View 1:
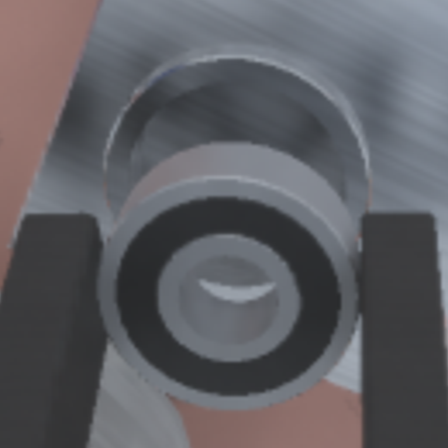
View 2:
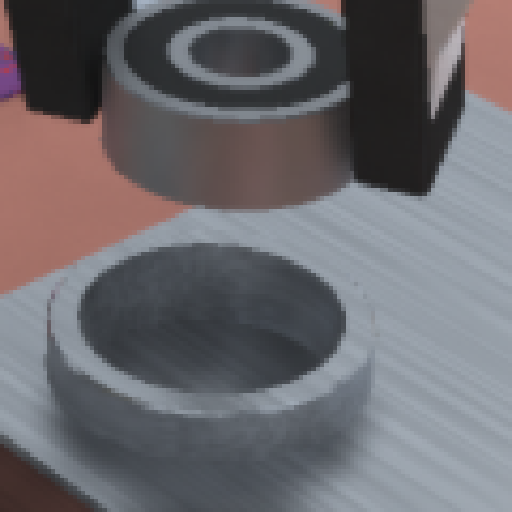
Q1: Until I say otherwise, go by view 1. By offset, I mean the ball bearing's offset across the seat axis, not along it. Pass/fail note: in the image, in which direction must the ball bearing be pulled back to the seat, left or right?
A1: Left
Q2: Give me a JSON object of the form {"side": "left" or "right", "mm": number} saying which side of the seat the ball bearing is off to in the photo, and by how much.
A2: {"side": "right", "mm": 1.8}
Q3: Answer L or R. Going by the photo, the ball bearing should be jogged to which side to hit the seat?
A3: L
